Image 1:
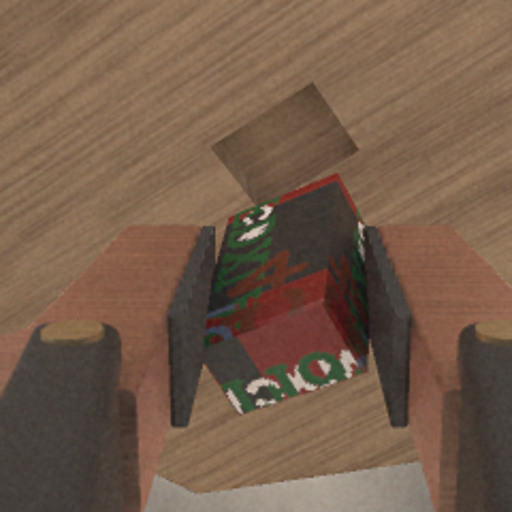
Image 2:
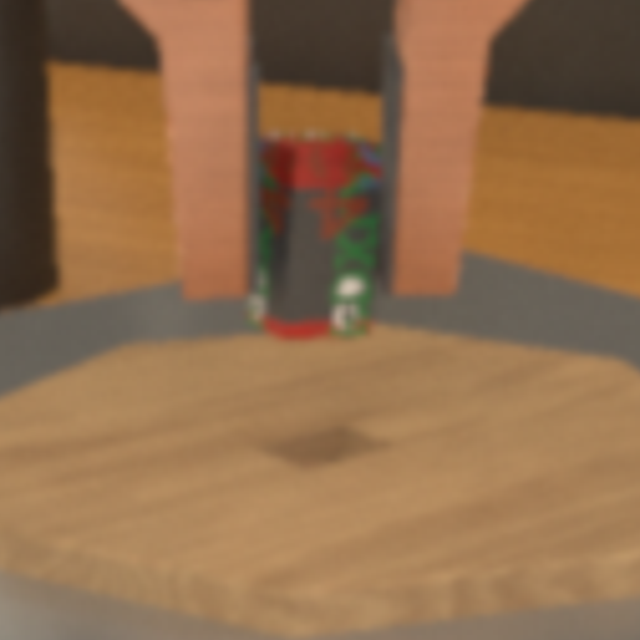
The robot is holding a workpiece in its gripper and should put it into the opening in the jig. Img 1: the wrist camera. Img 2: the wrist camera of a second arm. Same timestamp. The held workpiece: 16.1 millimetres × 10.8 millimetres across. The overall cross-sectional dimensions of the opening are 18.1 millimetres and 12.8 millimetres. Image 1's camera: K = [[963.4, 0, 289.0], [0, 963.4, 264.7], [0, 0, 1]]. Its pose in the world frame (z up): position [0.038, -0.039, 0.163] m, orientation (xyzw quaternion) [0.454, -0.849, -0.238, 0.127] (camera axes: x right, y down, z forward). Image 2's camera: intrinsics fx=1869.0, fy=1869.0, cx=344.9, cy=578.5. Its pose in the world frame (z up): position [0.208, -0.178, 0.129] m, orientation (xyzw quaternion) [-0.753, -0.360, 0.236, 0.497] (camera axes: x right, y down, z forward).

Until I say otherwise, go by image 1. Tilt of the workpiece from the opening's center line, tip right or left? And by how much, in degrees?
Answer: 5° right

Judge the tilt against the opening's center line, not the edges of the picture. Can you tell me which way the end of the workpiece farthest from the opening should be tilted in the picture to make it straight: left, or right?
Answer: Right

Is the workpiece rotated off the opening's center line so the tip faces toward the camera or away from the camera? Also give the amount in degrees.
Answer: 2° toward

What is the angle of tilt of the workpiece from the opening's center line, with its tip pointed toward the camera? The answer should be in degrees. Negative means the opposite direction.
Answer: 2

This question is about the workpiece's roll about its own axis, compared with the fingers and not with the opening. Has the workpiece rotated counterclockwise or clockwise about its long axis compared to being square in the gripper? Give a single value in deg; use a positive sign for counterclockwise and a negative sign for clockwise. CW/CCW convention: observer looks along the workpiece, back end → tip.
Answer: 27

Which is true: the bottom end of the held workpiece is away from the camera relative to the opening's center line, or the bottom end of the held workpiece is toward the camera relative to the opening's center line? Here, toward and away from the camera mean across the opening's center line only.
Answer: away

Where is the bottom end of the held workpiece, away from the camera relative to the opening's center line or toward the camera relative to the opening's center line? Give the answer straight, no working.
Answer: away

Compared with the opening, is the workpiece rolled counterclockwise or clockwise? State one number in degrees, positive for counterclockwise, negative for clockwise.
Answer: -7
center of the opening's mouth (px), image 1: (285, 148)
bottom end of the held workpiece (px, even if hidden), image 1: (301, 225)
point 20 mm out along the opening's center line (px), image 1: (284, 212)
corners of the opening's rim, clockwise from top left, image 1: (210, 146), (312, 81), (359, 150), (259, 210)
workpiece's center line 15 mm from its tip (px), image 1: (291, 288)
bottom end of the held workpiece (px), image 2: (308, 330)
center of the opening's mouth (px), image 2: (324, 446)
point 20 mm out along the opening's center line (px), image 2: (324, 322)
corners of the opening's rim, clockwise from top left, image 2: (254, 447), (344, 425), (395, 445), (304, 469)
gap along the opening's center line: 18.0 mm
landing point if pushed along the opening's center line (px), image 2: (309, 440)
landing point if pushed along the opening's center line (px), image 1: (299, 167)

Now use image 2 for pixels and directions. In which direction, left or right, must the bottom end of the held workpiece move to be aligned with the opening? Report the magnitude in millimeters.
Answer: 2.4 mm right

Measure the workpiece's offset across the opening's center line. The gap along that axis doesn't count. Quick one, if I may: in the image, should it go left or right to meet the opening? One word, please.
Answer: right

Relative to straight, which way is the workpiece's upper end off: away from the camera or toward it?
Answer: Its upper end is off away from the camera.

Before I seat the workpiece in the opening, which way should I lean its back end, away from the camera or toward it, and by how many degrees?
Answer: Toward the camera, by 2 degrees.
